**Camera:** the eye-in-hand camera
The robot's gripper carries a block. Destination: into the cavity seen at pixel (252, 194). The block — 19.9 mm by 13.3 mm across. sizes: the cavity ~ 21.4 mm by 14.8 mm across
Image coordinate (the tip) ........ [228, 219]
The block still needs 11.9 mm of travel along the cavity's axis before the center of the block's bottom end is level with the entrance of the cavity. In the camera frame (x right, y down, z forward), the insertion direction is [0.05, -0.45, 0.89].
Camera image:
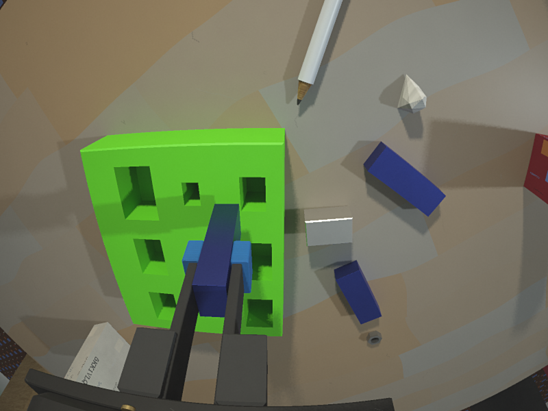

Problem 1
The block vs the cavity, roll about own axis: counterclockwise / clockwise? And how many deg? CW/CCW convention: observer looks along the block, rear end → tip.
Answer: Clockwise, 1°

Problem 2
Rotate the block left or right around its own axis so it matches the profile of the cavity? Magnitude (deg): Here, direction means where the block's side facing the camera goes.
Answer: Left, 1°
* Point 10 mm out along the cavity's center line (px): [250, 202]

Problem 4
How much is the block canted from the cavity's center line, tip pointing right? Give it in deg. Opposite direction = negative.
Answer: -4

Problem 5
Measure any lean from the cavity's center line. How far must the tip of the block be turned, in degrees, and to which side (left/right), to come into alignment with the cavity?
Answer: 4 degrees, right

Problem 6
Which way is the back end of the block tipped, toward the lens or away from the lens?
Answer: Away from the lens
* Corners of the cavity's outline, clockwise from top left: [238, 177], [265, 177], [266, 211], [240, 211]
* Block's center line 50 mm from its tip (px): [215, 285]

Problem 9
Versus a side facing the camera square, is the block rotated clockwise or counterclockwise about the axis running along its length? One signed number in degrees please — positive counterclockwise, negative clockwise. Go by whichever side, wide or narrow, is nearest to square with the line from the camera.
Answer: 14

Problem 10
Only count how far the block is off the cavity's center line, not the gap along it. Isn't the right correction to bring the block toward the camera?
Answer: Yes
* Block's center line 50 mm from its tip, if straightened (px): [208, 277]
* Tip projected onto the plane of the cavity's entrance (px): [231, 209]
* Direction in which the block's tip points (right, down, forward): [0.00, -0.53, 0.85]
